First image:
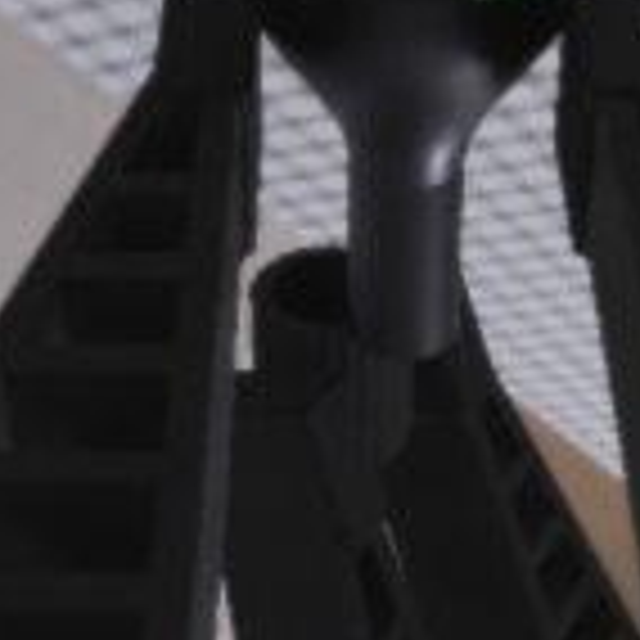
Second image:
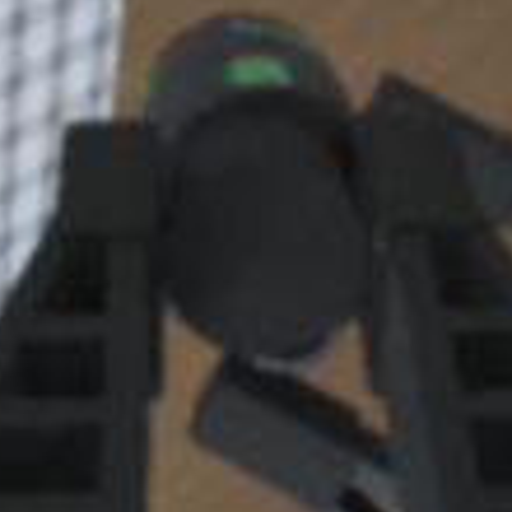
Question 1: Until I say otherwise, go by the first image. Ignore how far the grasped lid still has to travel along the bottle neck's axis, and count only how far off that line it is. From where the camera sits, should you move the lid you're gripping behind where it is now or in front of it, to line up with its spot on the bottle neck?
In front
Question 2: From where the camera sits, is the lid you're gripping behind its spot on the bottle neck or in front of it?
Behind
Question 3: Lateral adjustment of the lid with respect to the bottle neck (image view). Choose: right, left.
Right
